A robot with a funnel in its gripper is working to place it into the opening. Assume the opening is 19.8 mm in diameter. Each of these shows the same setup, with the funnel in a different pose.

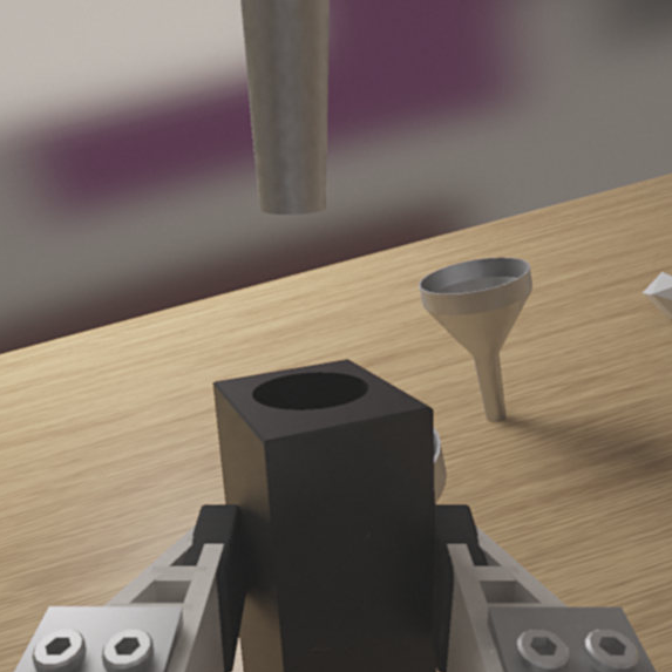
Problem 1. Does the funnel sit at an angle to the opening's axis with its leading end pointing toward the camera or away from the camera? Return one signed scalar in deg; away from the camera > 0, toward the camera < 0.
+7

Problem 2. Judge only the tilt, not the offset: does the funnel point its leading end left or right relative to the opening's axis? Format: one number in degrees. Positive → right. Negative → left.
-2

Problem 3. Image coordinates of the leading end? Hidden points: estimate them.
(292, 208)

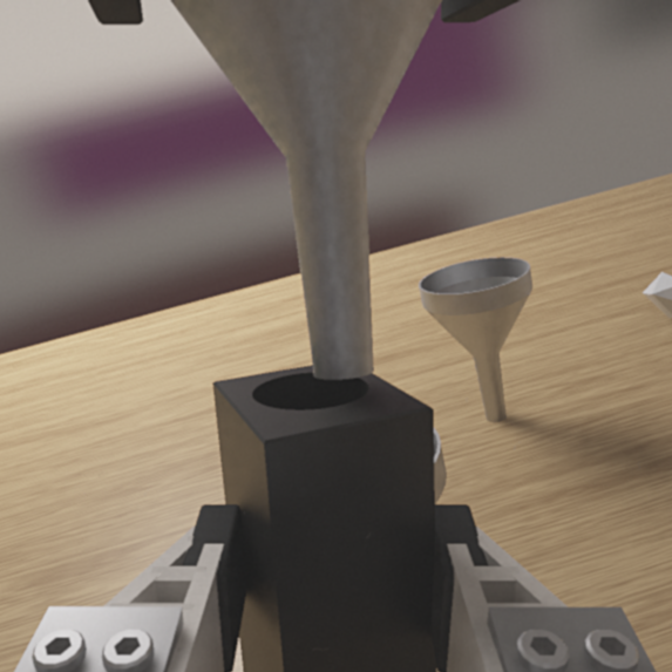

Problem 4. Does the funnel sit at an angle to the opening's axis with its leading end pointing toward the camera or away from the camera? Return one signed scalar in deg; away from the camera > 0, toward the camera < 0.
-6

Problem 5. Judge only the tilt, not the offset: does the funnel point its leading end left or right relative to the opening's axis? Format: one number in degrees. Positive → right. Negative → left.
+2

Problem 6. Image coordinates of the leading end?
(343, 372)
